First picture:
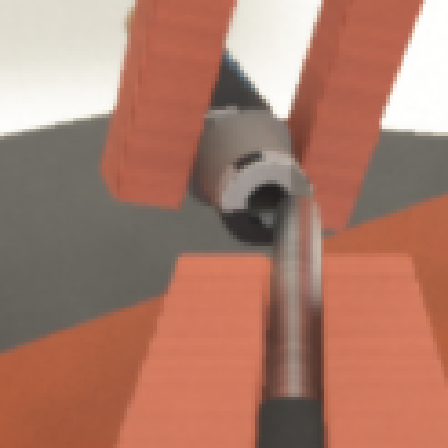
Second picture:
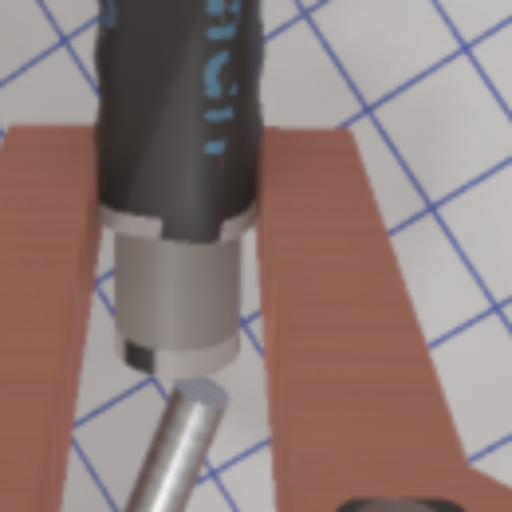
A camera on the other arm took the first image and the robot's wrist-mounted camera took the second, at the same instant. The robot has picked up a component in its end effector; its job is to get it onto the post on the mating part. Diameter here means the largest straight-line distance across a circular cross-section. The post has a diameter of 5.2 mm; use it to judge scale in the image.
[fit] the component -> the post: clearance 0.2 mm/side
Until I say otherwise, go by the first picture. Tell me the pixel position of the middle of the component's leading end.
[268, 204]
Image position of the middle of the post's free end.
[296, 215]
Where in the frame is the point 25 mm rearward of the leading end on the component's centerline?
[214, 122]
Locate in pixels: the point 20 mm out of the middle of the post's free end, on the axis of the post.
[298, 162]
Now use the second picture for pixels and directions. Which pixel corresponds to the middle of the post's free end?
[202, 390]
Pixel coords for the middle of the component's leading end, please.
[177, 348]
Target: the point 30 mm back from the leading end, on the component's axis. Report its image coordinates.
[180, 23]
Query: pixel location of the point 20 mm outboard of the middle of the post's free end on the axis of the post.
[281, 191]
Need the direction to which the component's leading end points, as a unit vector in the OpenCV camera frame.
[-0.01, 0.96, 0.29]
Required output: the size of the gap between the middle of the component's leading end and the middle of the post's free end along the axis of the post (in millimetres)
2.8 mm
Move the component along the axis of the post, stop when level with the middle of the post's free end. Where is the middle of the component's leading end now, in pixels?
[166, 375]
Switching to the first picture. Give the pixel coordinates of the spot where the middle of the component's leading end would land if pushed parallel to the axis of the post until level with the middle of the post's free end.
[267, 212]
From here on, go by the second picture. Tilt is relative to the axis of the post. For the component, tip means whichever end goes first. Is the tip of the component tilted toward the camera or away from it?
away
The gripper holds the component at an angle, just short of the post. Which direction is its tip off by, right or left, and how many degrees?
Right, 18 degrees
